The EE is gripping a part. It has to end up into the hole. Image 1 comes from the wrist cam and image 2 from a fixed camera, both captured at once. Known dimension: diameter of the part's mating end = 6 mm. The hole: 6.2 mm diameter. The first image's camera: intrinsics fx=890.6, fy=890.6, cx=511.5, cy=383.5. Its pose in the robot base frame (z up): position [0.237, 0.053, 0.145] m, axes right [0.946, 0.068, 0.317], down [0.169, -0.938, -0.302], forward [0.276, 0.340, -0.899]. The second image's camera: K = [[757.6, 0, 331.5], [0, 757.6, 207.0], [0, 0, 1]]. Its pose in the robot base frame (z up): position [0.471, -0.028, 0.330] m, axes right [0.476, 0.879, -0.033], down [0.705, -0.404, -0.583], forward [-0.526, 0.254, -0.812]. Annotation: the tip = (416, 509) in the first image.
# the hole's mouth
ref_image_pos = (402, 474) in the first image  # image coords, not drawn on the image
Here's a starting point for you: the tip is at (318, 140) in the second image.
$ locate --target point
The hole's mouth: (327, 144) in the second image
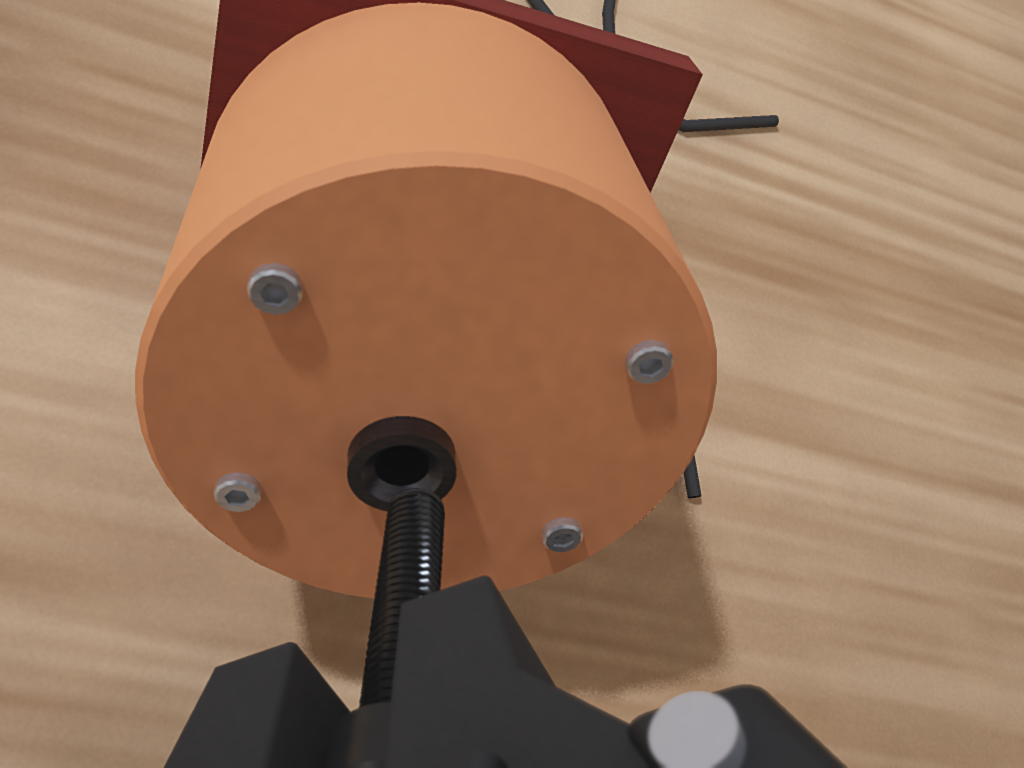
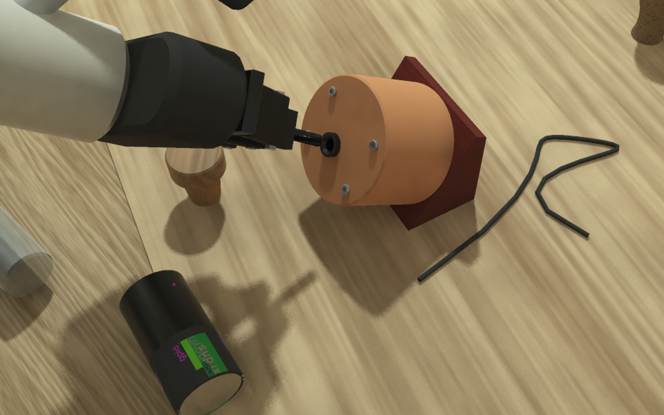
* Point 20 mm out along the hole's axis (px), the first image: (406, 624)
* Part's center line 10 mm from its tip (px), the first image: (409, 577)
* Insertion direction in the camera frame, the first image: [-0.11, -0.62, 0.77]
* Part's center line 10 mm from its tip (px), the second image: (302, 136)
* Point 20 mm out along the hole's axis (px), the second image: (295, 143)
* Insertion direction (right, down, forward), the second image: [0.76, -0.02, 0.65]
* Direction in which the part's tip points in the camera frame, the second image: [0.76, 0.14, 0.64]
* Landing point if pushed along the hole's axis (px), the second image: (331, 141)
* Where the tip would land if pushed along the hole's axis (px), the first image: (414, 457)
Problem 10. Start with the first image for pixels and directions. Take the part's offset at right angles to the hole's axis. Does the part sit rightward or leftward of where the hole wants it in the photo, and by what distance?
Rightward, 1.4 mm
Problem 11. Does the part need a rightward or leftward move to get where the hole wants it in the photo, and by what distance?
Leftward, 1.4 mm
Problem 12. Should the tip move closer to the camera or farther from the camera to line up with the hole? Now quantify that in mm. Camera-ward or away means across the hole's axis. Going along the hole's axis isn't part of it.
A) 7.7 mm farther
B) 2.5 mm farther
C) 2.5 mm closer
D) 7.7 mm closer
B
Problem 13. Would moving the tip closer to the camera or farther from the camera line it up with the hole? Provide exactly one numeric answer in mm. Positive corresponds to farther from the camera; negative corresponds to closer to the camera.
2.5
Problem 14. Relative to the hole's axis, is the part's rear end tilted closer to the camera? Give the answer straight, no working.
Yes
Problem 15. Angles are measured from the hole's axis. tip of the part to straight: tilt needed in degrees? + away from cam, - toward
-8°
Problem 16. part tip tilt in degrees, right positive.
5
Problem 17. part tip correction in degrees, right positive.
-5
